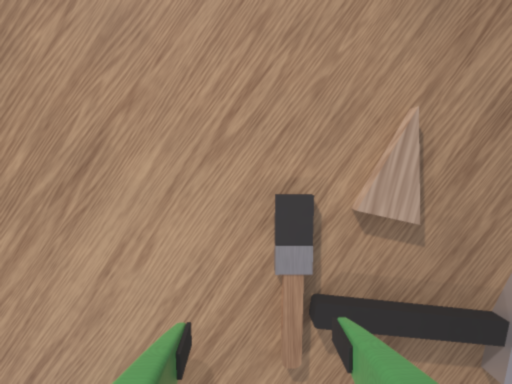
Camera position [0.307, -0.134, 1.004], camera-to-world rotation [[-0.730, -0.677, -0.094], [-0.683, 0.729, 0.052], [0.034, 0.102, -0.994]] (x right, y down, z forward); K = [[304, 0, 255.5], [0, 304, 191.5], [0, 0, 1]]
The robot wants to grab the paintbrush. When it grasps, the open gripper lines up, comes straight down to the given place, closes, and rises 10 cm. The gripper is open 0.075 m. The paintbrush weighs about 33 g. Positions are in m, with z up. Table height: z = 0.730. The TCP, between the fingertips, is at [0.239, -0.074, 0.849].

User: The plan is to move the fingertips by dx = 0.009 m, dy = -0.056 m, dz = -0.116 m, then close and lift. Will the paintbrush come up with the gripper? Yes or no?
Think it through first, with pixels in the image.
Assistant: Open fingertips: [248, 210] and [331, 208]
Their height above the table: 0.003 m
Way in: clear.
The fingers overlap it by 0.009 m from their tips.
Width at the pads: 0.033 m
Once gripped, the pads press on it head-on.
Weight: about 33 g
Center of mass: [292, 271], 0.057 m horizontally from the middle of where it's gripped
The pads can hold that.
Answer: Yes
